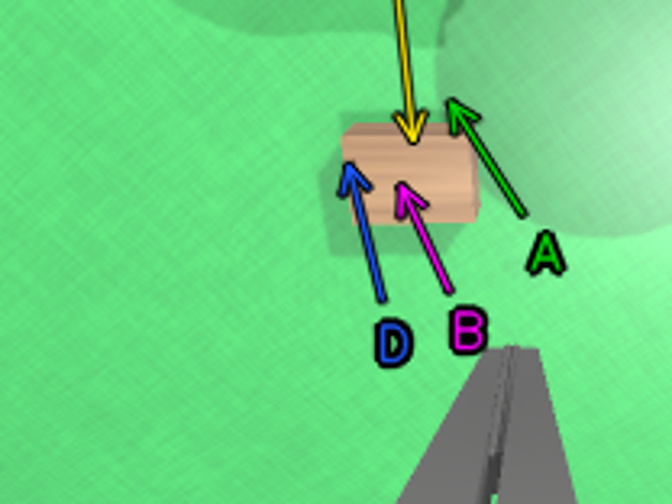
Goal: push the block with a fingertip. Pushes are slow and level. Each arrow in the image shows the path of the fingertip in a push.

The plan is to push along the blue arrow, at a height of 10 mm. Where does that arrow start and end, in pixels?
From (382, 299) to (348, 165)

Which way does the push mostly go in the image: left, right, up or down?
up

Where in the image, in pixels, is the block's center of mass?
(414, 172)

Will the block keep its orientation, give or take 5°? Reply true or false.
false
